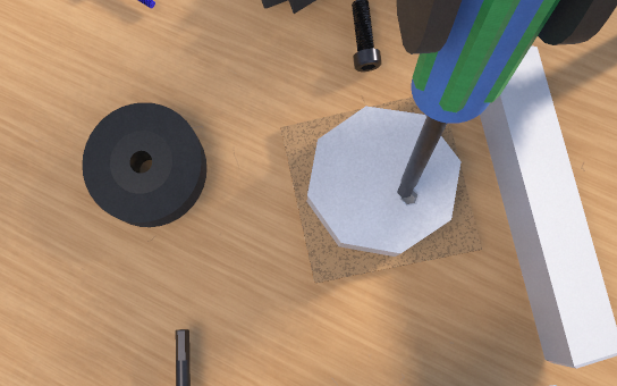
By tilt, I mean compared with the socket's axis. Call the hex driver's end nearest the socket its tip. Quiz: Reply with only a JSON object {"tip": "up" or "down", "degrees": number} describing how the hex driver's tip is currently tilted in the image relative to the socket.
{"tip": "down", "degrees": 7}

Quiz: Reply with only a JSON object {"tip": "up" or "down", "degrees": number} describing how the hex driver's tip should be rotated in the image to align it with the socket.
{"tip": "up", "degrees": 7}

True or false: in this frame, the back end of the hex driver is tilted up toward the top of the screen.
True

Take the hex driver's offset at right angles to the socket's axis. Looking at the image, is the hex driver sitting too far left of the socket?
Yes

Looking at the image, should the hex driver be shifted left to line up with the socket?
No

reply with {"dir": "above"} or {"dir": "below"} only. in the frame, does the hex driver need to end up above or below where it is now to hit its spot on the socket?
{"dir": "below"}

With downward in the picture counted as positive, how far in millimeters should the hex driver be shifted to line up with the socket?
+1.2 mm

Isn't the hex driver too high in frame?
Yes
